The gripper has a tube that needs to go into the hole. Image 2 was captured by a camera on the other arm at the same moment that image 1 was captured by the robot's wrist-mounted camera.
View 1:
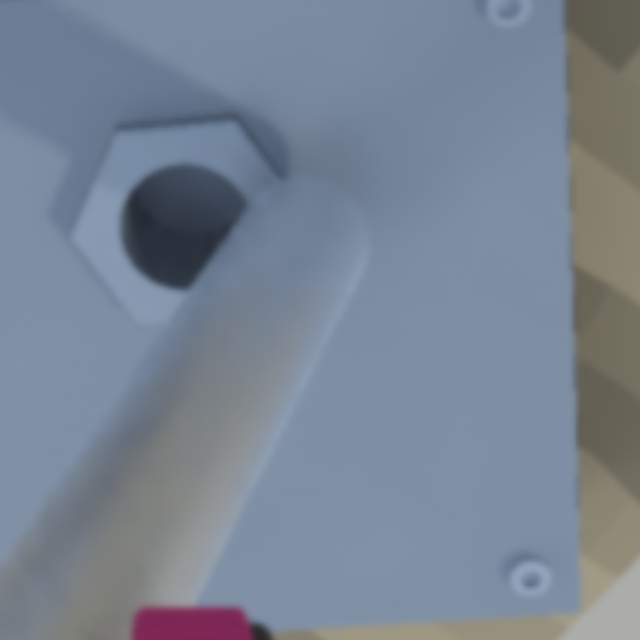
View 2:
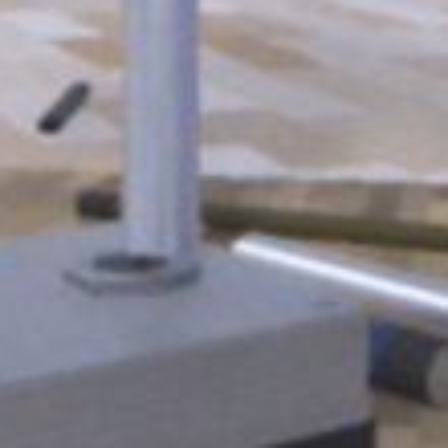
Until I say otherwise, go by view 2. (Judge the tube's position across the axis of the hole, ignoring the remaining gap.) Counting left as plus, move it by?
5.4 mm
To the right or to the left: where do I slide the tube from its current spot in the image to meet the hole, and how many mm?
To the left, 5.4 mm
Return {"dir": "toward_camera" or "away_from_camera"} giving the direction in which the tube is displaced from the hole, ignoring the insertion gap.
{"dir": "toward_camera"}
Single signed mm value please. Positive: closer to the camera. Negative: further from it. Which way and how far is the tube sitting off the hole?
11.3
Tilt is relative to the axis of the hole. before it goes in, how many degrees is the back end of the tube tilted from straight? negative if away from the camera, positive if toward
-9.0°
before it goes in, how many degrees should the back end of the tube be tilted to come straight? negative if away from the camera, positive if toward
+9.0°
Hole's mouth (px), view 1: (185, 228)
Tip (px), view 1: (303, 241)
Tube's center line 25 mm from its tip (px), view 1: (261, 312)
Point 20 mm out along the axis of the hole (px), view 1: (171, 299)
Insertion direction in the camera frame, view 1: [0.13, -0.51, 0.85]
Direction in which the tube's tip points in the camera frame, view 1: [0.26, -0.43, 0.87]
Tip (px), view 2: (160, 251)
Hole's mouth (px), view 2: (130, 262)
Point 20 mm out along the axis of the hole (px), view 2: (127, 156)
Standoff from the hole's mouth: 5.0 mm
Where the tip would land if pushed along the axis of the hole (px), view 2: (161, 278)
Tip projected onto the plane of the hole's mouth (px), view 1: (305, 225)
